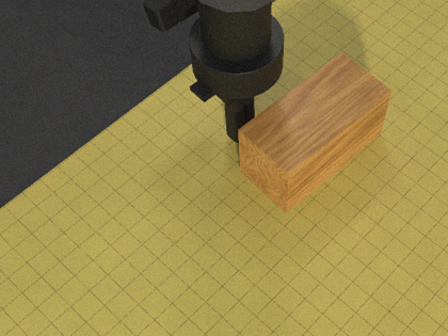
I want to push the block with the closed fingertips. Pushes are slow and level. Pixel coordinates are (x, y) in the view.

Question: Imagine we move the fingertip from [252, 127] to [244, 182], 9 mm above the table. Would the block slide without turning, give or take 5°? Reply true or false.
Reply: false
